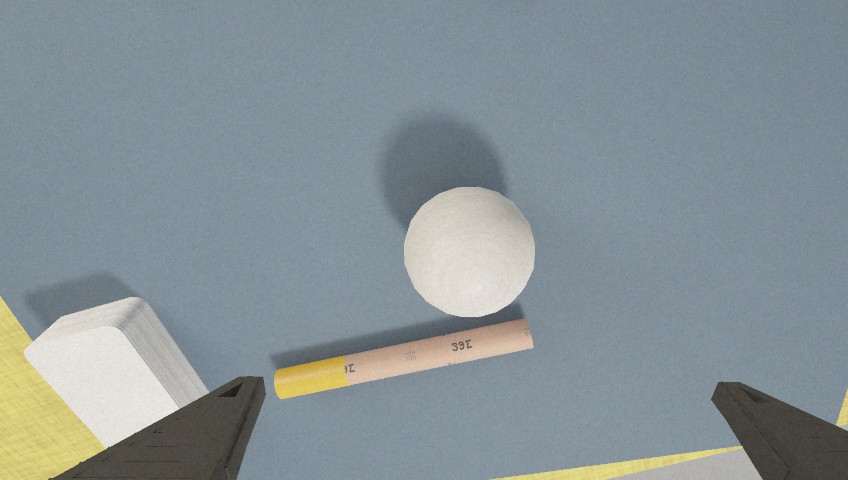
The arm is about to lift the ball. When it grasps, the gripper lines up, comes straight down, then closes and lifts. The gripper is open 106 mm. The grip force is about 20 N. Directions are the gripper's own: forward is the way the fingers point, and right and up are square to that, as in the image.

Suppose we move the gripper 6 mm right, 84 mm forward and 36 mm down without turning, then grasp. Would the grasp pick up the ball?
No

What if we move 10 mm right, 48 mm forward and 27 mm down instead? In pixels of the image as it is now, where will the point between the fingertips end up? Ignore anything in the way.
(493, 345)

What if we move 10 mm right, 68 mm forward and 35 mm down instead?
(483, 327)

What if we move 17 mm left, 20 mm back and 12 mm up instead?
(423, 419)
